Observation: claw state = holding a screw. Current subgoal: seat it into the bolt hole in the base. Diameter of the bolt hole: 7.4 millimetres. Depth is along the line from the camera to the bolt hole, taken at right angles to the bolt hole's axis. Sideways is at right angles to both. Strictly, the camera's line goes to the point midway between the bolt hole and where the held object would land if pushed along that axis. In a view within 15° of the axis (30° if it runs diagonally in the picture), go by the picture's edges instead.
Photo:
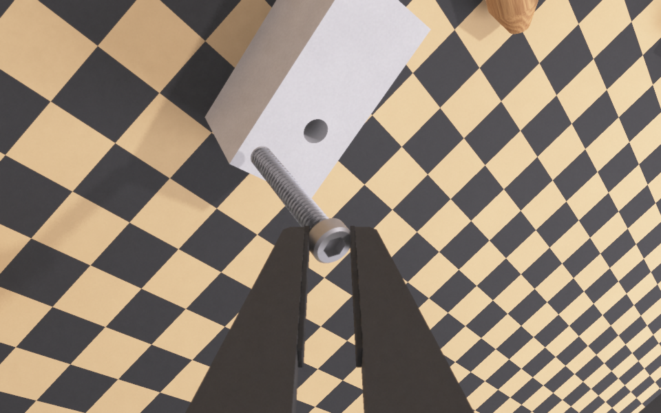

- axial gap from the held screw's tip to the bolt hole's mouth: 6 mm
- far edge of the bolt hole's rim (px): (322, 140)
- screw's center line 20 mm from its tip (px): (292, 195)
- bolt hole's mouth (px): (315, 131)
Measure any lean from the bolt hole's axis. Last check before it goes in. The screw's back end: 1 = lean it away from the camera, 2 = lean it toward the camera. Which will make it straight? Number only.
2
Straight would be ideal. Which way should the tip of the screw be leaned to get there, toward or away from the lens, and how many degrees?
Away from the lens, 6°
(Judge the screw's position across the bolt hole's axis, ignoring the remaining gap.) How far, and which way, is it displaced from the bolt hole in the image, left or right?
16 mm left
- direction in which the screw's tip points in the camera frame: [-0.47, -0.54, 0.70]
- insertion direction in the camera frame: [-0.39, -0.52, 0.76]
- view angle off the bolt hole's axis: 33°
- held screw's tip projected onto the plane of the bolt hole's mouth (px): (253, 145)
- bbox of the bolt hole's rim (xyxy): [303, 119, 327, 143]
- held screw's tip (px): (260, 155)
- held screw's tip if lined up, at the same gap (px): (324, 140)
